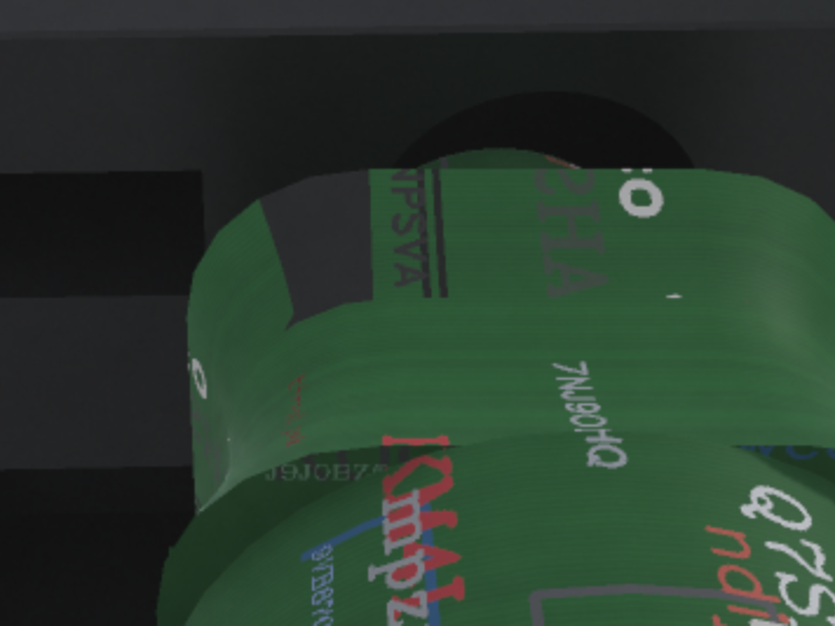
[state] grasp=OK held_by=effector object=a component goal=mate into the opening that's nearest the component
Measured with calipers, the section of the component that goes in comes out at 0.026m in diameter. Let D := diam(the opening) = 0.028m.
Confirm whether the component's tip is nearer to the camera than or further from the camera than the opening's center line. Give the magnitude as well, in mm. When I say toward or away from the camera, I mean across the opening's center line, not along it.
Further, 2.9 mm
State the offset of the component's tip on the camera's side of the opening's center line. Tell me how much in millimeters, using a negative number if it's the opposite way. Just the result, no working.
-2.9
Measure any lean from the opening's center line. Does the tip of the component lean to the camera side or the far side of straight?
It leans to the far side, by 2.6°.
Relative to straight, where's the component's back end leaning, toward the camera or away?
It's leaning toward the camera.
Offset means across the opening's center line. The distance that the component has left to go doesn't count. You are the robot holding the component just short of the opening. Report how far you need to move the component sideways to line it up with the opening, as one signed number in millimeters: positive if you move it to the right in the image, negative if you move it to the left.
+4.4 mm
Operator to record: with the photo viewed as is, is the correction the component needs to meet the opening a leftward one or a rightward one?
Rightward
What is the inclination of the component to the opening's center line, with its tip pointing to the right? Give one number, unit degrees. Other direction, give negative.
0.9
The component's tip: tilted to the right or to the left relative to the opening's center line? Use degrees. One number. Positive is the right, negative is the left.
0.9
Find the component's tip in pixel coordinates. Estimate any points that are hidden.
[491, 269]
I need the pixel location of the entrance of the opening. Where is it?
[536, 228]
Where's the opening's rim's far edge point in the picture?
[560, 348]
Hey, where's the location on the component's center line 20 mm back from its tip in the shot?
[519, 446]
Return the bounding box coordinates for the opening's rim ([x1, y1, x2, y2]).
[370, 92, 704, 351]
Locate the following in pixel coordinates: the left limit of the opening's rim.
[372, 259]
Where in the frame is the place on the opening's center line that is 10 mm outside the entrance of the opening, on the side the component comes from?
[555, 312]
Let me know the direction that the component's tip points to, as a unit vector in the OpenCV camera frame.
[0.00, -0.45, 0.89]
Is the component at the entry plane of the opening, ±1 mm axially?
Yes
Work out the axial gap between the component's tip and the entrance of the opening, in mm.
0.7 mm
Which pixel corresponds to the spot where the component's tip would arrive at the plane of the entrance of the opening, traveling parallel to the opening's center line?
[490, 263]
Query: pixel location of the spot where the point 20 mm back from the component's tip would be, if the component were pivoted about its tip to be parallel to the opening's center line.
[525, 454]
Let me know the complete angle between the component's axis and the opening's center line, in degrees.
2.8 degrees
